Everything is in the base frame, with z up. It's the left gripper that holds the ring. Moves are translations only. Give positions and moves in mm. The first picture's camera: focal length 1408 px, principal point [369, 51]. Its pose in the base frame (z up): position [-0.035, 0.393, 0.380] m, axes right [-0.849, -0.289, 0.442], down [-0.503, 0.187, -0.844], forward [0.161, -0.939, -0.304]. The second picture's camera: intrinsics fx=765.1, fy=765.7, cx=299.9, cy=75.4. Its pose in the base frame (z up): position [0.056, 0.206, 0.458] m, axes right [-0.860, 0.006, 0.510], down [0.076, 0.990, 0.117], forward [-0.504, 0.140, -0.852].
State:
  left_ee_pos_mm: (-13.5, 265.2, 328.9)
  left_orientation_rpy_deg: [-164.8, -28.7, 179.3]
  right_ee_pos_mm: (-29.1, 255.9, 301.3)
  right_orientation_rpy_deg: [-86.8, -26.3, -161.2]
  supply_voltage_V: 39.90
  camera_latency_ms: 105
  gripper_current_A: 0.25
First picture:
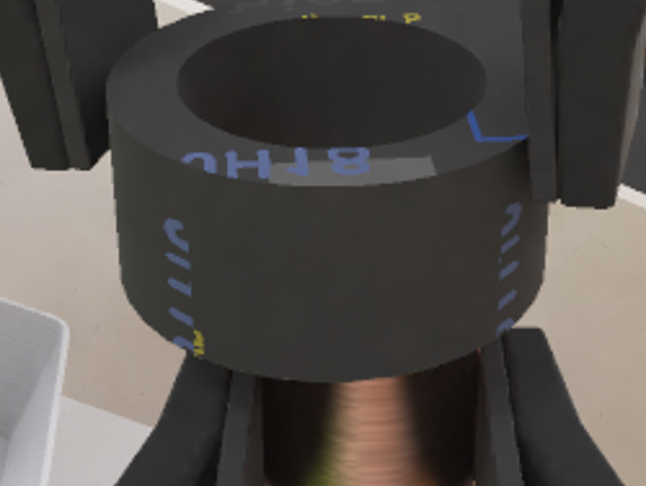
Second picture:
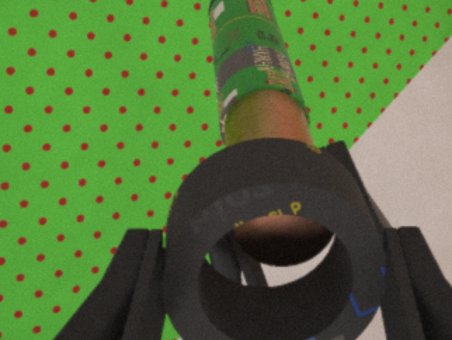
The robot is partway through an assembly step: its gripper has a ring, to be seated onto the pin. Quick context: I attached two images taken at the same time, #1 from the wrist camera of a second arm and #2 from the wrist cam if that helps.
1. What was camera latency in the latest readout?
105 ms

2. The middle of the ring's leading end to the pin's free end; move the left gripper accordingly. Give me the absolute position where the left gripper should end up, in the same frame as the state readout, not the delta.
(-18.8, 265.6, 327.6)
